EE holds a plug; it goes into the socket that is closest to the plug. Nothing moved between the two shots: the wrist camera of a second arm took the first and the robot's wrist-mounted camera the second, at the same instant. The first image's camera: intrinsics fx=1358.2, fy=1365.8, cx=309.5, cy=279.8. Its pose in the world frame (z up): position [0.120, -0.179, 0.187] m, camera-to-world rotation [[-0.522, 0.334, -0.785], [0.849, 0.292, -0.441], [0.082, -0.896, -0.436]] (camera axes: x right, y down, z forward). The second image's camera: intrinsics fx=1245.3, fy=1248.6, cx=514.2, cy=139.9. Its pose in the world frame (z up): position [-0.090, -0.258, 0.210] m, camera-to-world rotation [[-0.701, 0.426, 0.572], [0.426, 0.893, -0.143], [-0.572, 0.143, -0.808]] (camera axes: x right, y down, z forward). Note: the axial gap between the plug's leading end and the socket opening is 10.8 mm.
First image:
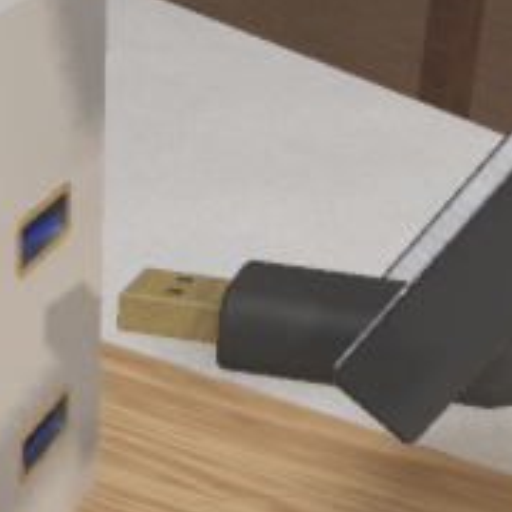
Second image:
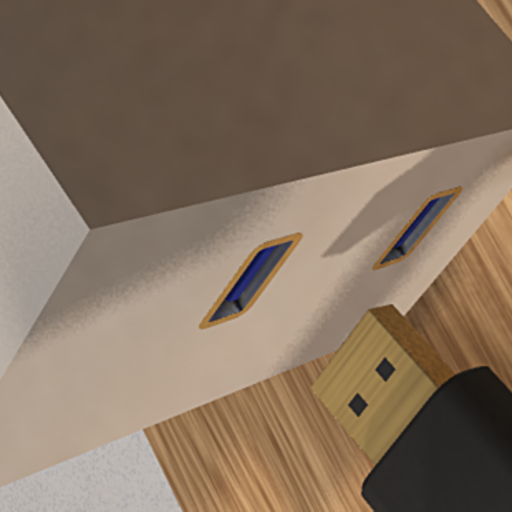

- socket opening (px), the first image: (44, 228)
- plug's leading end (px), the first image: (130, 297)
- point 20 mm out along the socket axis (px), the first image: (208, 260)
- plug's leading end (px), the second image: (350, 344)
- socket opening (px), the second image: (250, 281)
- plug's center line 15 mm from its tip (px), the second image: (440, 449)
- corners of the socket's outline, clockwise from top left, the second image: (259, 249), (295, 239), (242, 310), (206, 323)
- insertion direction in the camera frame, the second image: [-0.61, -0.73, 0.30]
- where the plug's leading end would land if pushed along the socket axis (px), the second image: (294, 267)
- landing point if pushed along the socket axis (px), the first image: (44, 280)

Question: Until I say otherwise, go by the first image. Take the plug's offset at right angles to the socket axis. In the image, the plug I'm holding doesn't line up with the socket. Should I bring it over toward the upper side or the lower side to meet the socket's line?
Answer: upper

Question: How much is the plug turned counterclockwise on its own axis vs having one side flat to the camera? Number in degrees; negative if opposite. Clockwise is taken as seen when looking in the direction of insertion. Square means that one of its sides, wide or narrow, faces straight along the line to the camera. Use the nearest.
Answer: 17.1

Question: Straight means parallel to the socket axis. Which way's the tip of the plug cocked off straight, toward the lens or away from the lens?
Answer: Toward

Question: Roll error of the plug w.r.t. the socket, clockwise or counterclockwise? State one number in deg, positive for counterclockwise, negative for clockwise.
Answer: -10.6

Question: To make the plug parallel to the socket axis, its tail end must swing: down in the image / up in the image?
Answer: down

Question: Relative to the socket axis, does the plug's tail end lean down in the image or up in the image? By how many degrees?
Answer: 3.0° up

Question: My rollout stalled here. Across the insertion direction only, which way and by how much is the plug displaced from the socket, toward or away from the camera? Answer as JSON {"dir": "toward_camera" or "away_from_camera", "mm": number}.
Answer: {"dir": "away_from_camera", "mm": 3.0}

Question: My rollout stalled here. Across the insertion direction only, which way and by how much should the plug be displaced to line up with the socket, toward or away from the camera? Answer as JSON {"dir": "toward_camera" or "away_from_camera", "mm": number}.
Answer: {"dir": "toward_camera", "mm": 3.0}
